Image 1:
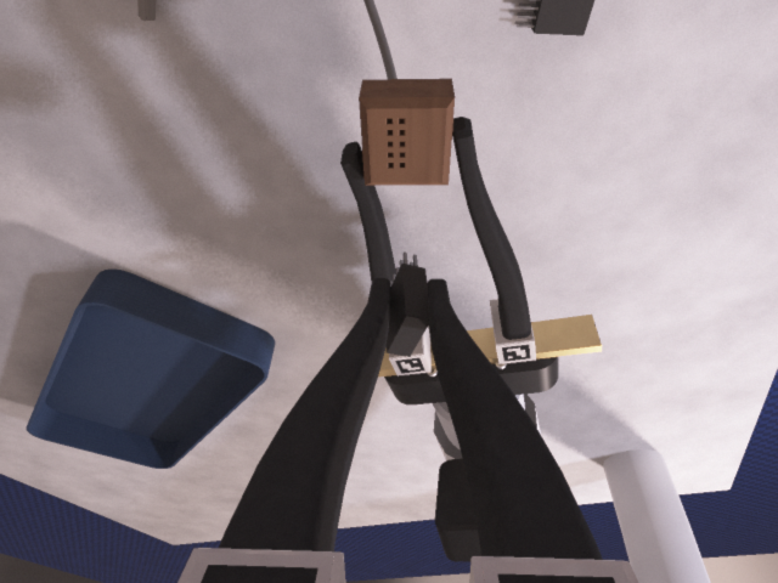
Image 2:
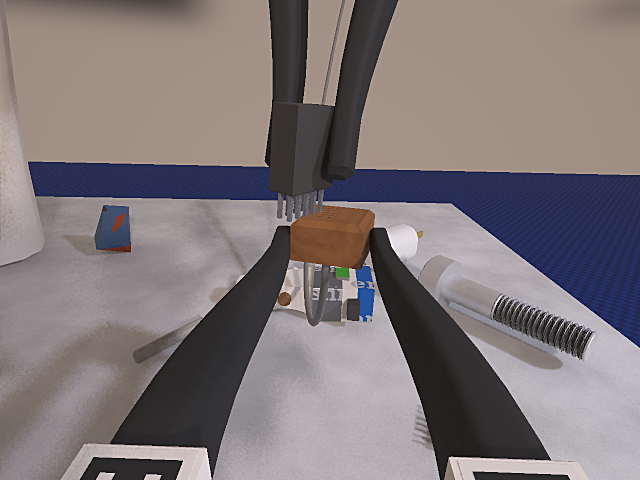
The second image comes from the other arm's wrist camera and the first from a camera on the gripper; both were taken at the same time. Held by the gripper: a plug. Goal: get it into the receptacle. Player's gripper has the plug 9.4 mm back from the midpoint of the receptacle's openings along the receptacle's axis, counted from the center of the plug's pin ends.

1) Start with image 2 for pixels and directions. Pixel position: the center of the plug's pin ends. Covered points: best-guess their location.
(300, 214)
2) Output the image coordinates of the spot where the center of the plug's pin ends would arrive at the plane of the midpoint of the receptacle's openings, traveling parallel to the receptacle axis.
(299, 245)
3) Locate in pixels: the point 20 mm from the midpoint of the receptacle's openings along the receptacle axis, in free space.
(330, 160)
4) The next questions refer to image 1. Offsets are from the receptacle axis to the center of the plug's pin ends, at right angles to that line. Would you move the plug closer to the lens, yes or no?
Yes
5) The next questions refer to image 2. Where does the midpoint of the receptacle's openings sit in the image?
(328, 212)
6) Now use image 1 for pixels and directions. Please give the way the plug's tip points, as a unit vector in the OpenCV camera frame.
[-0.03, -0.71, 0.70]
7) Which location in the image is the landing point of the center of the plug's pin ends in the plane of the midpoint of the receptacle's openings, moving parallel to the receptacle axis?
(403, 251)
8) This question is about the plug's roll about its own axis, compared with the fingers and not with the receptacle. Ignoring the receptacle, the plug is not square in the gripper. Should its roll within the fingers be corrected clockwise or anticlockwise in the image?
Anticlockwise
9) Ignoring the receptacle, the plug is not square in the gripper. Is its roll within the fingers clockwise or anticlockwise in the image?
Clockwise
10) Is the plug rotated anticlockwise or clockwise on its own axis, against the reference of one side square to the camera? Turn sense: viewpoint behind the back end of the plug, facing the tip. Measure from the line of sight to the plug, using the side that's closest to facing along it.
clockwise
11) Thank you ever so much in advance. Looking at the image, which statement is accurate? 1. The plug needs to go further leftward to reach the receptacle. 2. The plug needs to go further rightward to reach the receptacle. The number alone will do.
1
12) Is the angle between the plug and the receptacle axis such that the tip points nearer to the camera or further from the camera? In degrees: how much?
nearer, 1 deg
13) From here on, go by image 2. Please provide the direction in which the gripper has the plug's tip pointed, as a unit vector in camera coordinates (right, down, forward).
[-0.09, 0.93, 0.36]
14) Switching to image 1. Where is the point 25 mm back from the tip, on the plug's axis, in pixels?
(407, 324)
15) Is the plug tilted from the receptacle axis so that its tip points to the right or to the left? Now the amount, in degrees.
left, 4 deg
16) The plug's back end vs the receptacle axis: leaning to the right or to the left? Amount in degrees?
right, 4 deg
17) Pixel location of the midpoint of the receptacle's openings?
(395, 144)
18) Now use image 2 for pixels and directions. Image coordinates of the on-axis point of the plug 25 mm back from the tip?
(307, 124)
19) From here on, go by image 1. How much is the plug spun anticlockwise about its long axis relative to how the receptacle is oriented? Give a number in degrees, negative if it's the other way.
-19
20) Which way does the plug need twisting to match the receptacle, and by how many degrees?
Counterclockwise, 19°
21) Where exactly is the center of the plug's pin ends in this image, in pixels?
(402, 269)
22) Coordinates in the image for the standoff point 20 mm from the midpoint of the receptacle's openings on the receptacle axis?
(394, 179)
